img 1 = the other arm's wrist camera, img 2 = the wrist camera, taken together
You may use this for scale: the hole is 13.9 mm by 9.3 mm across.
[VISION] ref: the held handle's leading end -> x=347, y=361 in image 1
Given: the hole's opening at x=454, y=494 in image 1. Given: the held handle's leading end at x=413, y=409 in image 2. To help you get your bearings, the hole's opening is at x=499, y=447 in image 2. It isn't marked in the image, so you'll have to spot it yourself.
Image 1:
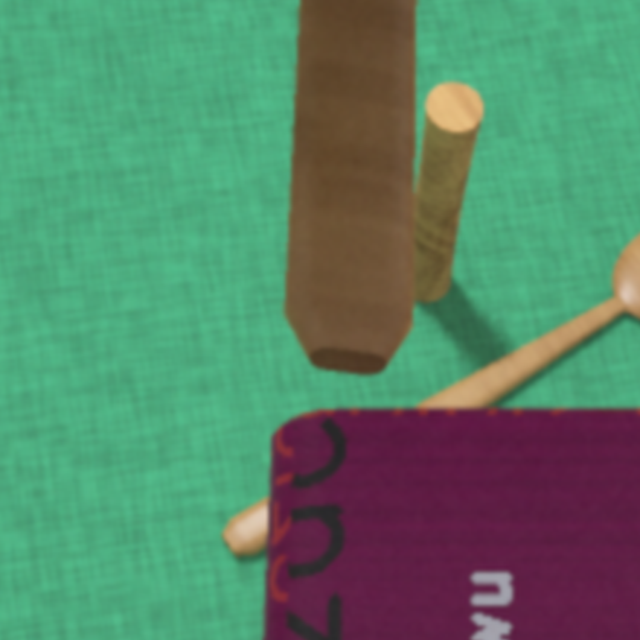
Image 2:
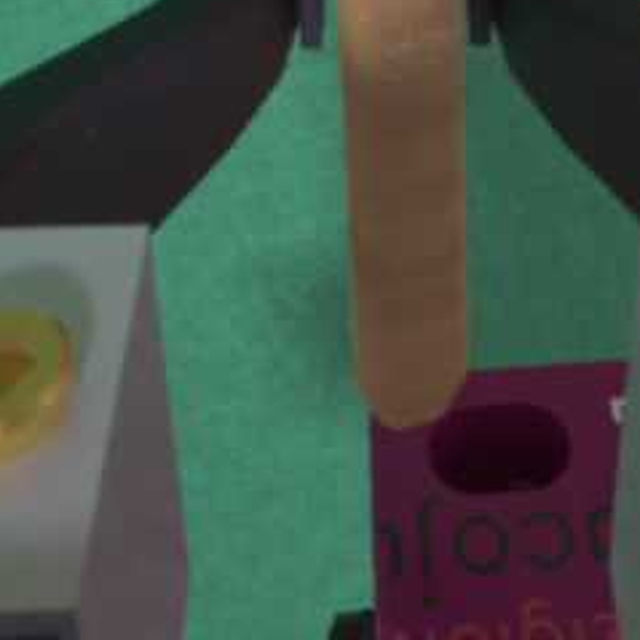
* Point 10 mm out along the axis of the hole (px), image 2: x=501, y=375

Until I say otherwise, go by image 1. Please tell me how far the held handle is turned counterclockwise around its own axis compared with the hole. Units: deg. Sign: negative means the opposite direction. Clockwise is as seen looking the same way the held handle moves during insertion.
16
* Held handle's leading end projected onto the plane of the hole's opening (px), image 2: x=414, y=481

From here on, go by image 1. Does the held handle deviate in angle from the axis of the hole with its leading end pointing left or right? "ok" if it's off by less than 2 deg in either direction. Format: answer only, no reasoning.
ok

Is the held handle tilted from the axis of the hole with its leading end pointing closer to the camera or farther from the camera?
Closer

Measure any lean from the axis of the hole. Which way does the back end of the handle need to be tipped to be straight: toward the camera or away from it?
The back end needs to be tipped toward the camera.

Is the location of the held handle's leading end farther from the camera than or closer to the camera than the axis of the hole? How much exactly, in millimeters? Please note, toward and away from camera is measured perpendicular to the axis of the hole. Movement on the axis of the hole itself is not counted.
Closer, 2.3 mm

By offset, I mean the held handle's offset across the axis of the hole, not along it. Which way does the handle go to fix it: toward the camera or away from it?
Away from the camera, 2.3 mm.
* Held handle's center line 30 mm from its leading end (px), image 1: x=356, y=61
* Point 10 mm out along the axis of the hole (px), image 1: x=455, y=376
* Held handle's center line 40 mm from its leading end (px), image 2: x=399, y=24
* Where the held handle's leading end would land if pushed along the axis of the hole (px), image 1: x=344, y=482

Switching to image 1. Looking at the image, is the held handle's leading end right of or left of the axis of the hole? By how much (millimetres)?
Left, 8.5 mm

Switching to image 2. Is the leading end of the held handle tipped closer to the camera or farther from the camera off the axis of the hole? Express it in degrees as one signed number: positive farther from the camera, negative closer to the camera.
-7
